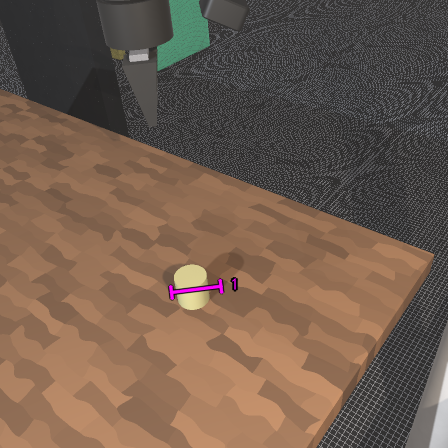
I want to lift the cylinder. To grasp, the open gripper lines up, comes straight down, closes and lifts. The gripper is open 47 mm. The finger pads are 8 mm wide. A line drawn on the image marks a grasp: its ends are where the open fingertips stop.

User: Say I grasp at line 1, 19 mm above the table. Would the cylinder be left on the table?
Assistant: No
